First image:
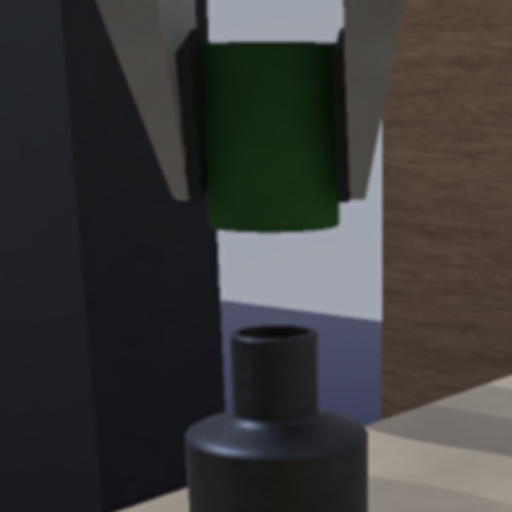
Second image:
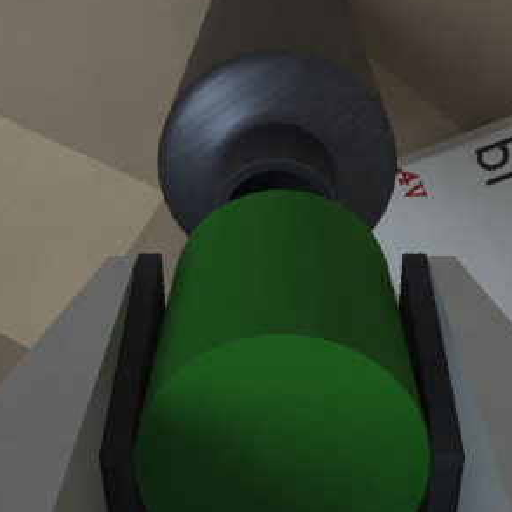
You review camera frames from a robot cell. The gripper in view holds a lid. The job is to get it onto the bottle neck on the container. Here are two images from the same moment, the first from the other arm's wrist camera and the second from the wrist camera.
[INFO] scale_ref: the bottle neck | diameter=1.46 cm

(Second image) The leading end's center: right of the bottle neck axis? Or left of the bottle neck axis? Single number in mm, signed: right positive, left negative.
0.6
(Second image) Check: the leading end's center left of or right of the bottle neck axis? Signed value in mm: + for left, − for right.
-0.6
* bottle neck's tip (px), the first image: (274,332)
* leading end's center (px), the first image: (274,225)
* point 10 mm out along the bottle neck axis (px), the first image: (272,270)
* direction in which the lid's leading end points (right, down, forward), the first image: [0.00, 0.93, 0.37]
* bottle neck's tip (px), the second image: (276,219)
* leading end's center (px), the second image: (282,289)
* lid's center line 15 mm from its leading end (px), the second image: (282,373)
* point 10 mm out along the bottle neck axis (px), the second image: (276,257)
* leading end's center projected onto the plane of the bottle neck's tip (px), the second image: (282,219)
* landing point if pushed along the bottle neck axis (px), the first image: (277,332)
